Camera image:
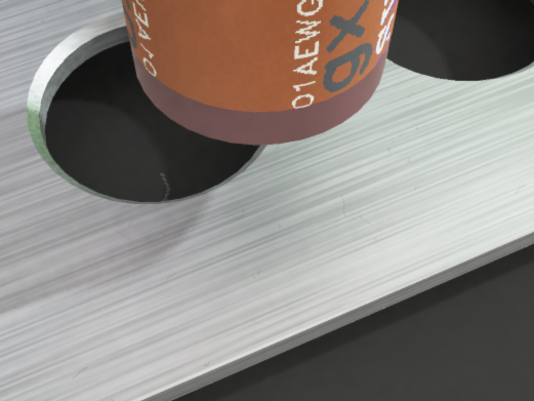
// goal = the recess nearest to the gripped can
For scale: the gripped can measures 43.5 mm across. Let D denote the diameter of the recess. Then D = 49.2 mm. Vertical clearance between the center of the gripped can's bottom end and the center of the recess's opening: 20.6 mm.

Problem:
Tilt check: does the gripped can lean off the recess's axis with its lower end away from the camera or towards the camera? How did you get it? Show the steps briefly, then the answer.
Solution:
If it were straight, the gripped can would be seen about 47° from end-on
It's seen about 50° from end-on
Its top leans 50 - 47 = 3° away from the camera, so its lower end points towards the camera
Answer: Towards

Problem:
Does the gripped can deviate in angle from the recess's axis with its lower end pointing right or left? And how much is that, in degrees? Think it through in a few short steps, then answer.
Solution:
Lower end at (259, 58)
10 mm back along its center line: (259, 7)
If it were straight, that would be at (259, 9)
The difference has a component of 0.4 px right
At about 6.13 px/mm, that's 0.4 / 6.13 = 0.1 mm
Its top leans asin(0.1 / 10) = 1° that way, so its lower end points left
Answer: Left, 1°

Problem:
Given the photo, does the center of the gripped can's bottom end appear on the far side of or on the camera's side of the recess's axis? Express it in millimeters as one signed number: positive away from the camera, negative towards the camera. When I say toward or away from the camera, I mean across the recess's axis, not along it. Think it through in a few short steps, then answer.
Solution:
Lower end at (259, 58), recess at (154, 98)
Gap along the axis ≈ 20.6 mm
Pushed straight in, it lands at (259, 139)
Its miss has a component of 49.5 px towards the camera
Scale that way ≈ 3.8 px/mm
Offset = 49.5 / 3.8 = 13.0 mm
Answer: -13.0
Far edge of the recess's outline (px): (148, 14)
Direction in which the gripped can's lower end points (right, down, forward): [0.00, 0.43, 0.90]
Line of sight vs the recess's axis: 44°
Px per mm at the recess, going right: 4.8
